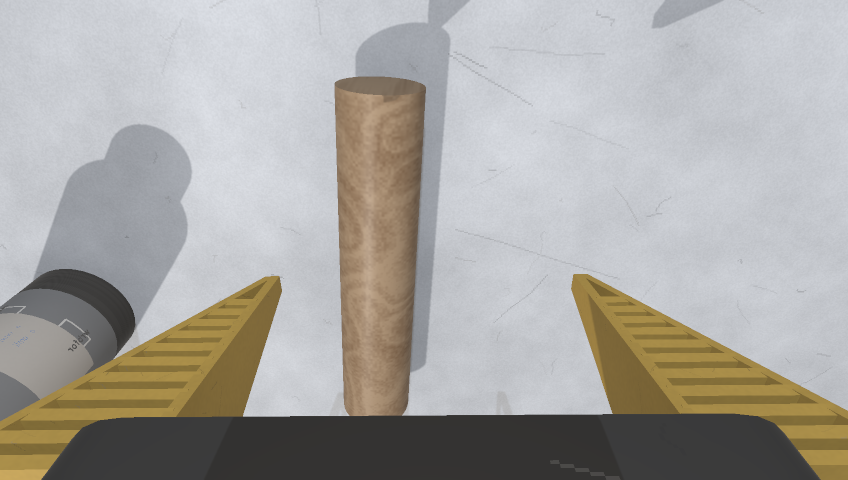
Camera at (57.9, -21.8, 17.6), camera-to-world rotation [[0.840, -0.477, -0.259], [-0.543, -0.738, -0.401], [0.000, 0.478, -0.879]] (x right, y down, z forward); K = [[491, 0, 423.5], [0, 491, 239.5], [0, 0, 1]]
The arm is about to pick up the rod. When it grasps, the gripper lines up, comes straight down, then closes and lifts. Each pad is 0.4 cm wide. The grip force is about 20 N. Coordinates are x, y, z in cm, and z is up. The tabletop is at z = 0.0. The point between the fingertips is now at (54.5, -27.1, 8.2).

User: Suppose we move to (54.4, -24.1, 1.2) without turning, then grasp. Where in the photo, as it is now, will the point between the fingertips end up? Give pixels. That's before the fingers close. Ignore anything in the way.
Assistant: (371, 104)

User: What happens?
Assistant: It's held firmly, and lifts cleanly.
